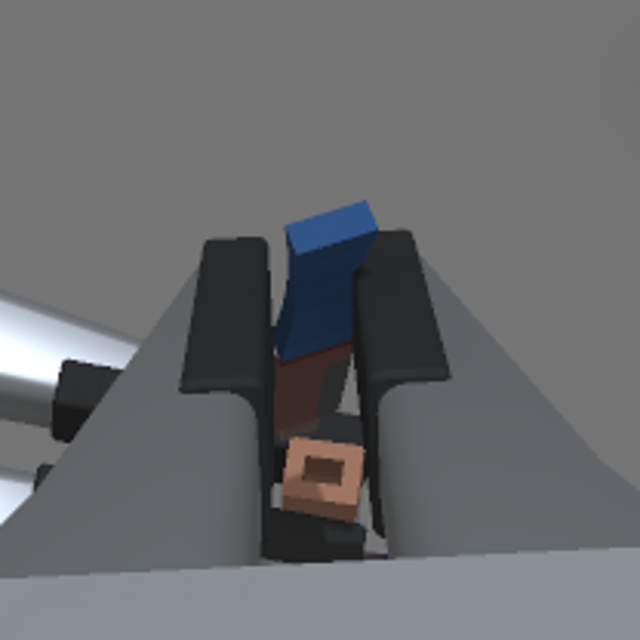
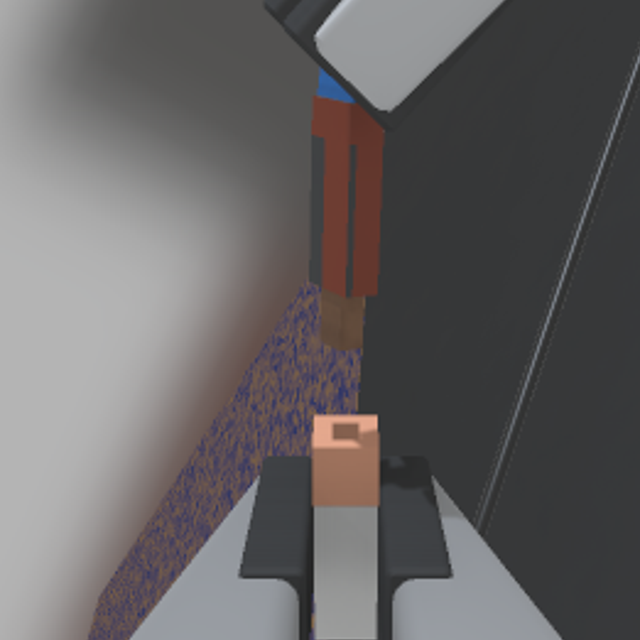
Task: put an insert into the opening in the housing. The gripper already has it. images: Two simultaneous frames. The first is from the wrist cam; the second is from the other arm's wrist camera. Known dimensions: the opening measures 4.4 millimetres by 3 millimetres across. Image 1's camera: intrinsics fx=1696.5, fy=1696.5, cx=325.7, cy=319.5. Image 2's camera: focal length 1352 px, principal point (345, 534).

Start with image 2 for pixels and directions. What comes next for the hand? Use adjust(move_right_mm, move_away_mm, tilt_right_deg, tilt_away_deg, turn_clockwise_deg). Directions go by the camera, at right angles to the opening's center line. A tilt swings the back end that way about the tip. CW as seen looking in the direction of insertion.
adjust(0.5, 3.1, -2, -5, 29)
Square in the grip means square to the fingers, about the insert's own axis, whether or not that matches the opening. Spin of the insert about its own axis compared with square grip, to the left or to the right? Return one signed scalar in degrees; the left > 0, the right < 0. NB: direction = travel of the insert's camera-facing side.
-19
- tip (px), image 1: (294, 425)
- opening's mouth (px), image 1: (323, 470)
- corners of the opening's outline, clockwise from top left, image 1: (305, 455), (344, 460), (341, 485), (301, 480)
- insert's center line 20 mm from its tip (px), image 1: (308, 353)
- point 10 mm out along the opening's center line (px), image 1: (323, 436)
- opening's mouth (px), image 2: (345, 431)
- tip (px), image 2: (341, 345)
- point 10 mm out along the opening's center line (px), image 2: (345, 342)
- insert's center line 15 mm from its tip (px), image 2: (345, 194)
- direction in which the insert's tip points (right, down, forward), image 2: [-0.03, 0.92, 0.40]
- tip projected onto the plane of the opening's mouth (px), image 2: (341, 443)
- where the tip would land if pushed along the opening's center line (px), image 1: (296, 463)
